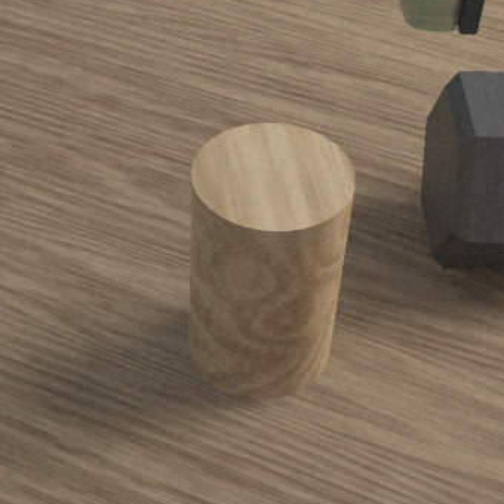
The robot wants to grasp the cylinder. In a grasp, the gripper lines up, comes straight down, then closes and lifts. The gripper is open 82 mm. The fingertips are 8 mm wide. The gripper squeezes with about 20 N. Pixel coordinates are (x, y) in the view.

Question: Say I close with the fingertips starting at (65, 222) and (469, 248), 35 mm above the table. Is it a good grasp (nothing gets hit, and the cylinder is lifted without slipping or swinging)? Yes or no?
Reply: Yes
